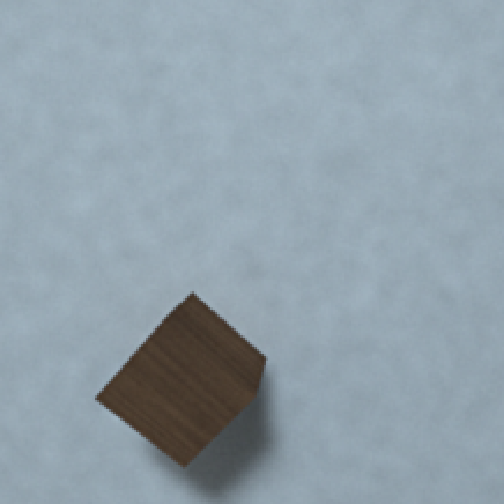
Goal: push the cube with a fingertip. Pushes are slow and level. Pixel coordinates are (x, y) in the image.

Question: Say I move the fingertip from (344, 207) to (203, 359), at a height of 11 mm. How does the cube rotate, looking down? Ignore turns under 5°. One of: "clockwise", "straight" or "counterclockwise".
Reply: straight
